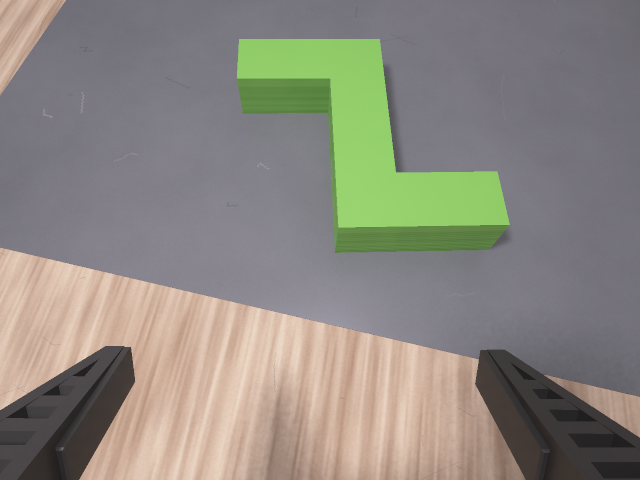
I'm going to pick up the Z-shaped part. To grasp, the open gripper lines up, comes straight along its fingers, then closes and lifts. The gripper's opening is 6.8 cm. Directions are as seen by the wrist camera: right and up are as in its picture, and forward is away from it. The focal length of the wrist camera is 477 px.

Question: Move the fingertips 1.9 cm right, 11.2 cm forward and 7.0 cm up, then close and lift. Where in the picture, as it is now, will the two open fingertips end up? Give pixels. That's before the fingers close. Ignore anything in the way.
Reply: (279, 132) and (436, 136)

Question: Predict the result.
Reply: It's held firmly, and lifts cleanly.

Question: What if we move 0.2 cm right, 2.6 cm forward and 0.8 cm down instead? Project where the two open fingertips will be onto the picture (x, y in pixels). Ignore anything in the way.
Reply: (180, 368) and (450, 370)

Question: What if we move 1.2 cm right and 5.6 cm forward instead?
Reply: (240, 317) and (455, 319)

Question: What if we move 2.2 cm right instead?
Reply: (245, 363) and (587, 366)

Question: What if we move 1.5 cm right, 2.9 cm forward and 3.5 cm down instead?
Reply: (235, 470) and (496, 470)

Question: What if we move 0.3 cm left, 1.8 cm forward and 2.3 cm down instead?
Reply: (149, 443) and (437, 444)

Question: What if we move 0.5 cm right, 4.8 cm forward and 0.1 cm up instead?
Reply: (213, 317) and (441, 320)

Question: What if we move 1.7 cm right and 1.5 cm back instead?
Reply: (202, 388) and (605, 391)
